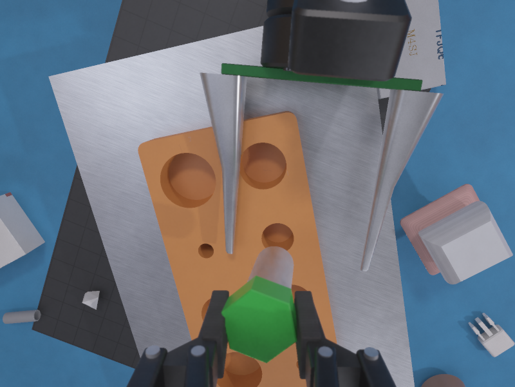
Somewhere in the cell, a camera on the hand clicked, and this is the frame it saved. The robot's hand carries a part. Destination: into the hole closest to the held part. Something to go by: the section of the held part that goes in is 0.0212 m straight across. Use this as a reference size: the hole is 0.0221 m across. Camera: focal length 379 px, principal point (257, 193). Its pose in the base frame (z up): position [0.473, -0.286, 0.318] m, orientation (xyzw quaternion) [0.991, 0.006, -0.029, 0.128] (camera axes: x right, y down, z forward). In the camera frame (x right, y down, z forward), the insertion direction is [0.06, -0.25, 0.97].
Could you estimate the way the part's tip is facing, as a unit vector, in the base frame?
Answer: [0.07, -0.09, -0.99]
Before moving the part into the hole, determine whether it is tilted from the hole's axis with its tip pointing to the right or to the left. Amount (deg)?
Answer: 4 degrees right
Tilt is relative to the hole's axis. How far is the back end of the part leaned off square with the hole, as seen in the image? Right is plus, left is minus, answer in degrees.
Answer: -4°
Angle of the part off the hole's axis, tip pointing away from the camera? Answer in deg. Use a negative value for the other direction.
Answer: 5
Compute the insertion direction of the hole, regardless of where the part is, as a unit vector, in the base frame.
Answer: [0.00, 0.00, -1.00]
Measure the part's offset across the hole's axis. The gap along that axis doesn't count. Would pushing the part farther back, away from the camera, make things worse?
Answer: No
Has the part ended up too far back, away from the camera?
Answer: No
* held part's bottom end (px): (274, 264)
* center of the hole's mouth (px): (277, 238)
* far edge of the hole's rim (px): (277, 253)
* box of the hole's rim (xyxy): [261, 223, 293, 253]
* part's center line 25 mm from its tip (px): (270, 282)
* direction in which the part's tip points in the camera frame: [0.13, -0.16, 0.98]
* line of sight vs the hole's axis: 21 degrees
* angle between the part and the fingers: 11 degrees
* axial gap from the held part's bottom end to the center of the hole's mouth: 47.0 mm
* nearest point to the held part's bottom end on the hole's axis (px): (277, 269)
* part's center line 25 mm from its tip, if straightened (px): (273, 286)
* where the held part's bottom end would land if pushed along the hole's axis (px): (275, 234)
